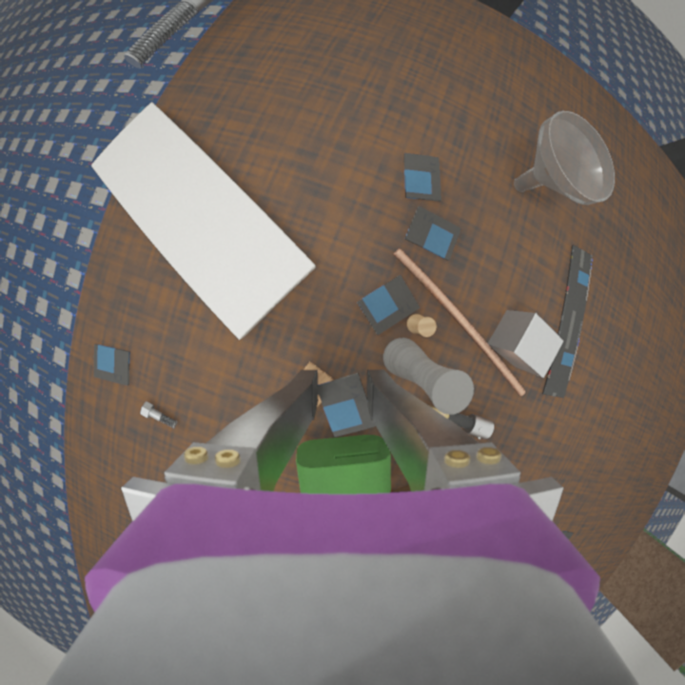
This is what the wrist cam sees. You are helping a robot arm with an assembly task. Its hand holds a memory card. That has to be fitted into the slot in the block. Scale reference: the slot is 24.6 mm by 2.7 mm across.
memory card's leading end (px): (355, 431)
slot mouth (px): (356, 454)
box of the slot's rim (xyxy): [334, 450, 378, 457]
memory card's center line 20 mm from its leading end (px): (343, 399)
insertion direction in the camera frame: [0.07, 0.99, 0.15]
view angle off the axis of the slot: 61 degrees
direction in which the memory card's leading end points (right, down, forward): [0.32, 0.93, 0.17]
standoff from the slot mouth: 13.4 mm
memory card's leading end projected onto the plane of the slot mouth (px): (356, 452)
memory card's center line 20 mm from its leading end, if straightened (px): (353, 397)
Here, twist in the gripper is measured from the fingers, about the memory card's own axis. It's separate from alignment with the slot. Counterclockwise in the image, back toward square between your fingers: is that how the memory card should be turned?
Yes
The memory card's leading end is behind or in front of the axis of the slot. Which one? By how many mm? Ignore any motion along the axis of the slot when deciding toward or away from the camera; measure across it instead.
2.9 mm behind
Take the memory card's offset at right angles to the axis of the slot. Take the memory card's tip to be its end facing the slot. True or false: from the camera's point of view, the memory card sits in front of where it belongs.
False
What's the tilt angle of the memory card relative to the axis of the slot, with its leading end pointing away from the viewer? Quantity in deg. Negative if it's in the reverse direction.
2
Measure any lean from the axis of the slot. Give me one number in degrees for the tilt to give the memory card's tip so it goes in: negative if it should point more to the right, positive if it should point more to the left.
+15°
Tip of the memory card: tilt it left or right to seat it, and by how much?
Left by 15°
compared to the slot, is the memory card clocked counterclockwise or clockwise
clockwise
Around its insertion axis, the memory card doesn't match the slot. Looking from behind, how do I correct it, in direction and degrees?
Counter-clockwise by 11°
